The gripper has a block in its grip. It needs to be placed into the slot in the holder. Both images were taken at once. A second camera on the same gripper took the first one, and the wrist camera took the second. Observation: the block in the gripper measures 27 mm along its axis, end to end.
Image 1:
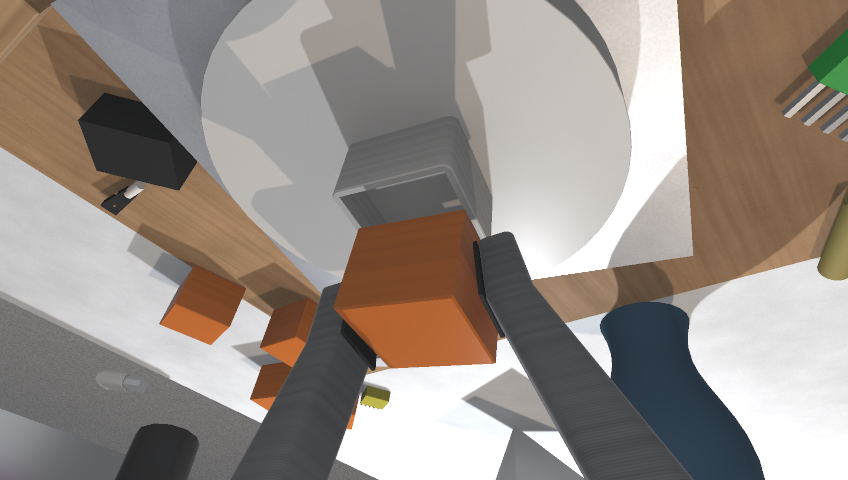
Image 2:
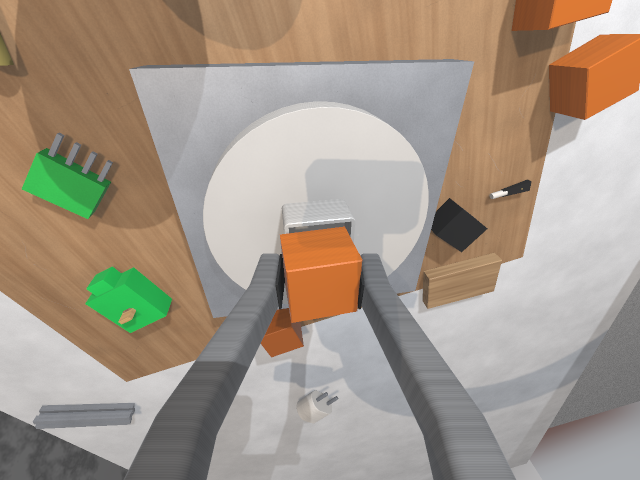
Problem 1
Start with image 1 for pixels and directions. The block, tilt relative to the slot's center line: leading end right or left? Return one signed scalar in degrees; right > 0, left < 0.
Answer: 2

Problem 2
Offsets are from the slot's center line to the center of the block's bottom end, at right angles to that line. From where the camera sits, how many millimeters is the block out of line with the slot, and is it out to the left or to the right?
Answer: 6.8 mm, to the right

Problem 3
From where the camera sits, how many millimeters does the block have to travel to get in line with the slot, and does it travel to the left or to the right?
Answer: 6.8 mm, to the left

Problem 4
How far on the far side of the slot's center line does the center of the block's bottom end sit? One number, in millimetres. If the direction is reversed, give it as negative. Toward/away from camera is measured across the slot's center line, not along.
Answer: 1.0
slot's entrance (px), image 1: (413, 223)
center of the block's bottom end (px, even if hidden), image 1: (432, 254)
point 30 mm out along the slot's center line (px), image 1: (398, 308)
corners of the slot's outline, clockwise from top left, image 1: (339, 197), (444, 171), (483, 248), (389, 265)
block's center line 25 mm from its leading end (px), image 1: (418, 330)
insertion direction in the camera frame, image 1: [0.12, -0.75, 0.66]
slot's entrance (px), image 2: (320, 250)
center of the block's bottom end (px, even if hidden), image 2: (313, 255)
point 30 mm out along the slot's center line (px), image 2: (331, 288)
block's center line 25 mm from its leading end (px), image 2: (324, 290)
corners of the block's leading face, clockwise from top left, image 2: (280, 234), (343, 227), (341, 273), (285, 282)
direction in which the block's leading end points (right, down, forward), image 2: [-0.21, -0.56, 0.80]
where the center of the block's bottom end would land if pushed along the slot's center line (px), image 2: (310, 244)
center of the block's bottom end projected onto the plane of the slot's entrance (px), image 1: (435, 229)
